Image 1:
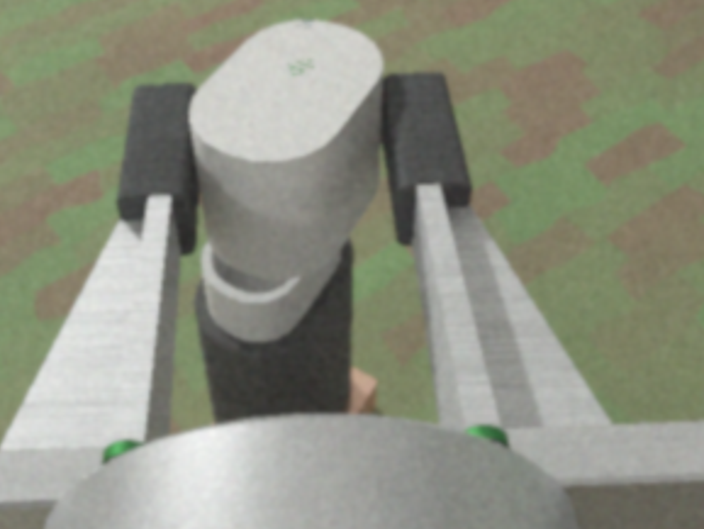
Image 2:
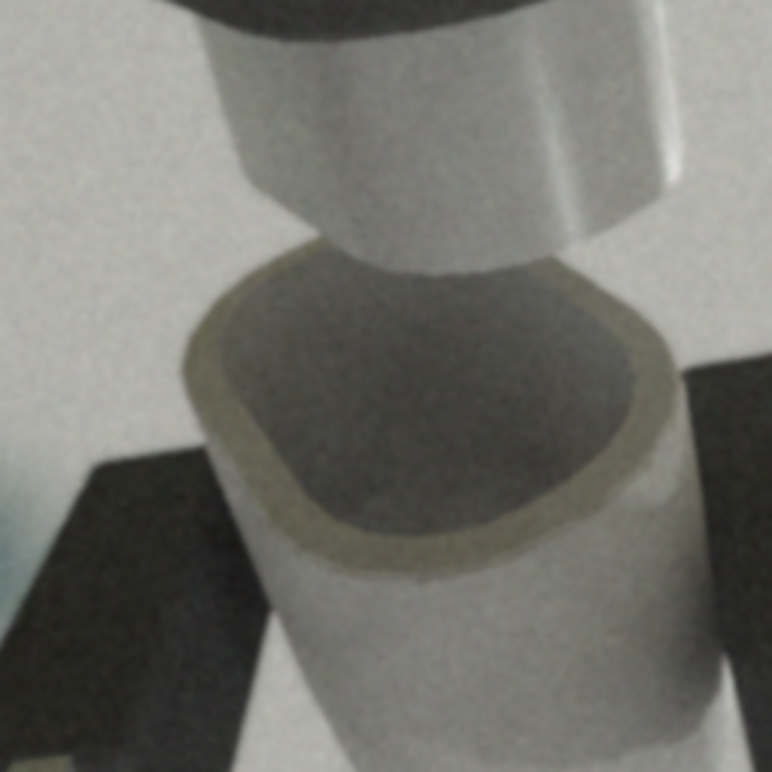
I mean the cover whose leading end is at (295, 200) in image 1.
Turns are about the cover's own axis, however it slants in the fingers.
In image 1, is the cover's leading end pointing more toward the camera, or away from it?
away
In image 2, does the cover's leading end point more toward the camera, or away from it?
toward
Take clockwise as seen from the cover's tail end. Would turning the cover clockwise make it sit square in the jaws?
no
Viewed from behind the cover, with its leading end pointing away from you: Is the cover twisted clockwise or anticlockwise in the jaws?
clockwise
